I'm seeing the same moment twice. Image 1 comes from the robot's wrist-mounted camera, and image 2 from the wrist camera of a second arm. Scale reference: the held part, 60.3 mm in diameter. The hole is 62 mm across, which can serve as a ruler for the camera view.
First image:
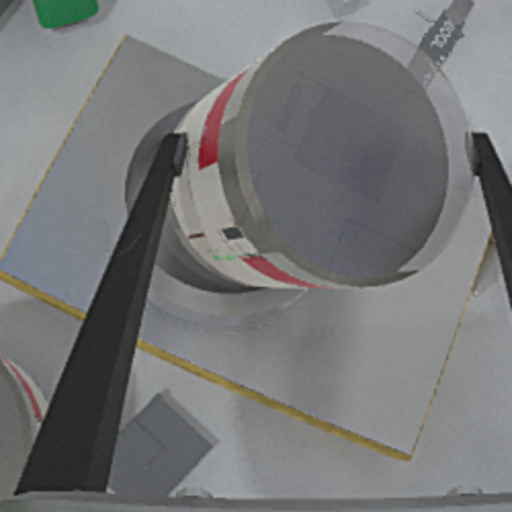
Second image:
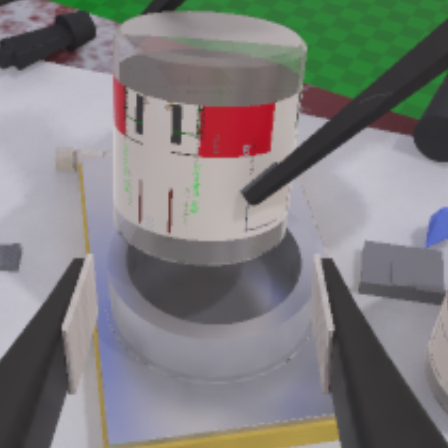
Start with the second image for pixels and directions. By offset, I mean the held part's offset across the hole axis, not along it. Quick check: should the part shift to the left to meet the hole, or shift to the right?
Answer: It should shift to the right.
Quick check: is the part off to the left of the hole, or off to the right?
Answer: It's off to the left.
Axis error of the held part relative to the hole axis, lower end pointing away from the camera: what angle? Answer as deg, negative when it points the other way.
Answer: -16.6
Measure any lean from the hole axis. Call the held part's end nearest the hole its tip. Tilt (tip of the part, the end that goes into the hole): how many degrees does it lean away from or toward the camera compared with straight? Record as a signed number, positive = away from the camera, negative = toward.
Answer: -16.6°
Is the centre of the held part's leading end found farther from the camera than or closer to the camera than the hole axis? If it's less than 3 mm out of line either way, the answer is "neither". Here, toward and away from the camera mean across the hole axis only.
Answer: farther
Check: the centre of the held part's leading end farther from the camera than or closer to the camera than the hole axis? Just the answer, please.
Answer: farther
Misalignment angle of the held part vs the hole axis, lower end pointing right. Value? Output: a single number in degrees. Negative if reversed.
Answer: -1.3
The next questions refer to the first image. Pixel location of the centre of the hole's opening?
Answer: (227, 192)
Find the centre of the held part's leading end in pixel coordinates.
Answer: (260, 183)
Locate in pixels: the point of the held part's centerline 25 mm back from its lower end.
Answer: (293, 173)
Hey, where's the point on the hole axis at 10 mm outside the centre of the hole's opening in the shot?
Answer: (231, 182)
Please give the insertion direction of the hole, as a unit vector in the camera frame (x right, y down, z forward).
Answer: [-0.23, 0.35, 0.91]
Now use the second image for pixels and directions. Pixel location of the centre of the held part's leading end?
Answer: (200, 225)
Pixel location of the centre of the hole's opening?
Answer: (214, 256)
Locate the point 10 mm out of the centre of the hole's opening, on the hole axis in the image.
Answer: (215, 236)
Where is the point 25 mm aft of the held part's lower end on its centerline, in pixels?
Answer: (203, 159)
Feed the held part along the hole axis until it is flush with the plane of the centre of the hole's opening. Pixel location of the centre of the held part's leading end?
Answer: (199, 241)
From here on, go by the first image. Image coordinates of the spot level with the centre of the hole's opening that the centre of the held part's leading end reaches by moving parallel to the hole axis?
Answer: (257, 192)
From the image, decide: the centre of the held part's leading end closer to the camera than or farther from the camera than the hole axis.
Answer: farther
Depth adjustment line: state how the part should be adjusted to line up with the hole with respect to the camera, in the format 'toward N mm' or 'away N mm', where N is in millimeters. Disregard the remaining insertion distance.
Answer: toward 3.4 mm
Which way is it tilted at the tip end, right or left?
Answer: left
